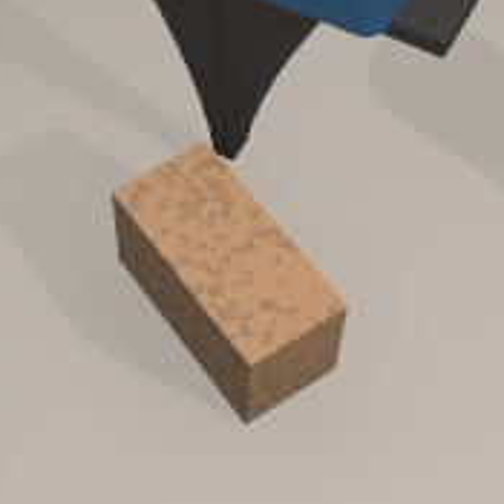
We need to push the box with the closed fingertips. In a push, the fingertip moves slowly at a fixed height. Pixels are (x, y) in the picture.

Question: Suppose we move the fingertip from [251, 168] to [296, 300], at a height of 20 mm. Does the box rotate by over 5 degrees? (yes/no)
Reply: yes
